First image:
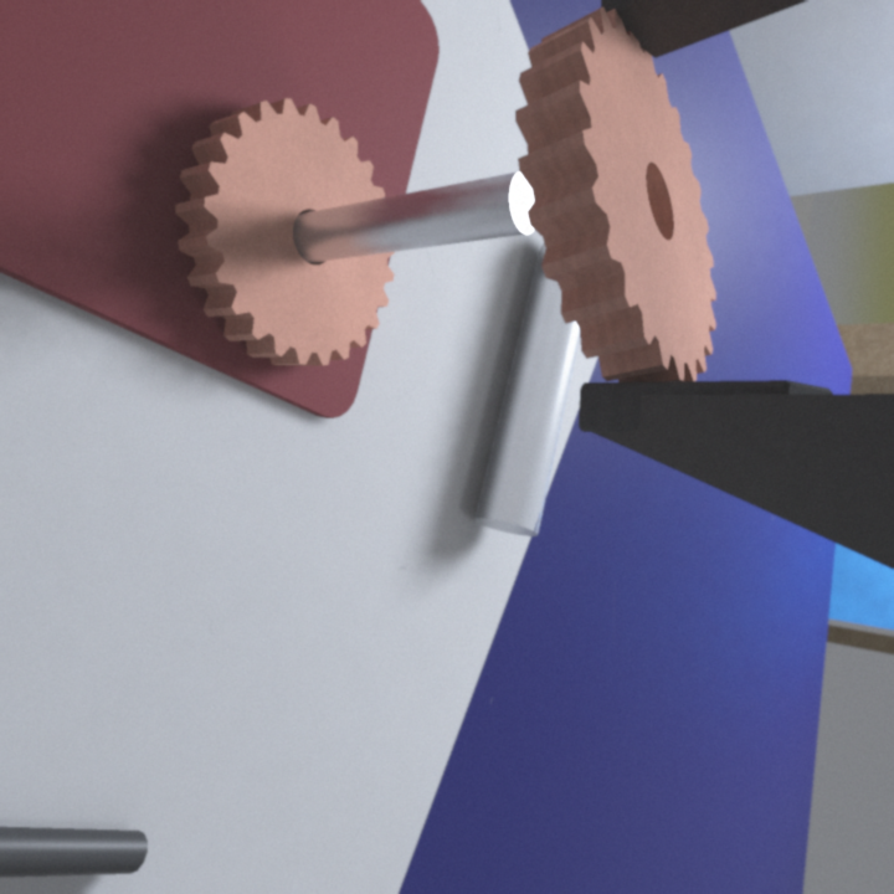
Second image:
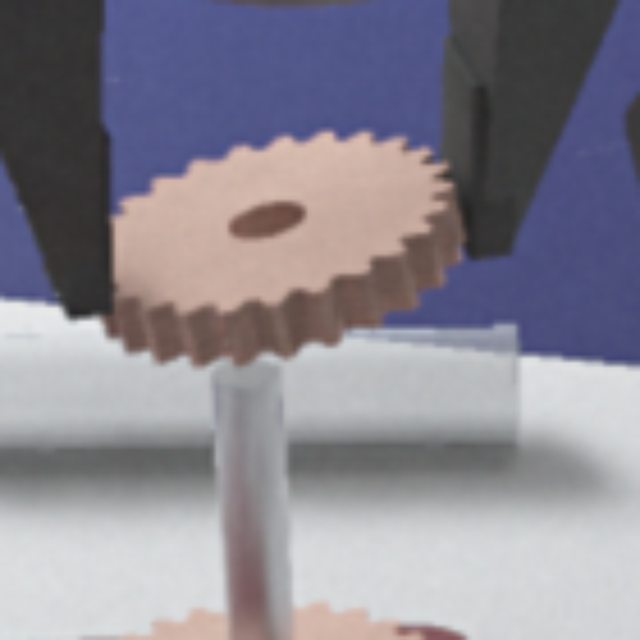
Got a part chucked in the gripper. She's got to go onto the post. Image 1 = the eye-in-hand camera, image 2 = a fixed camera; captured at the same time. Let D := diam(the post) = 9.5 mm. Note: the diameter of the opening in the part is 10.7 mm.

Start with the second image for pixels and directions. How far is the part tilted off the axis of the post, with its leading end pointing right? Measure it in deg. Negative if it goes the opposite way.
11

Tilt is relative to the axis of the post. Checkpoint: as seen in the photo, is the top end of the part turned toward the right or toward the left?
left

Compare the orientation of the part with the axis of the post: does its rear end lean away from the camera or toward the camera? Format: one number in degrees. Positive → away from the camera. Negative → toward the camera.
-2

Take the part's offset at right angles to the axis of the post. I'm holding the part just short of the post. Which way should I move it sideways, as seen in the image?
Left.

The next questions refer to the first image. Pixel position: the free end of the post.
(525, 202)

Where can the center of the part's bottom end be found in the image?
(604, 220)

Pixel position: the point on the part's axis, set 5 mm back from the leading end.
(638, 209)

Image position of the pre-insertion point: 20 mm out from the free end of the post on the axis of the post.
(649, 182)

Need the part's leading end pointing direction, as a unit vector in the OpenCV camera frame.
[-0.81, 0.13, 0.58]

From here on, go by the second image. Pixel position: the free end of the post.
(245, 372)

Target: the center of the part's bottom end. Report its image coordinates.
(281, 274)

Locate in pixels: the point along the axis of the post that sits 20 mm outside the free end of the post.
(237, 235)

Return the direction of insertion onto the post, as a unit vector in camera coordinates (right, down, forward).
[-0.01, 0.89, 0.46]

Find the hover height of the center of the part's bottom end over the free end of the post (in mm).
14.5

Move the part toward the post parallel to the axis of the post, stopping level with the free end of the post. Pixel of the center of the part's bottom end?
(287, 373)

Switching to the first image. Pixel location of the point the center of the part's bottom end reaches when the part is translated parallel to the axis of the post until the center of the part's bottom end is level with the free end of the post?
(516, 232)
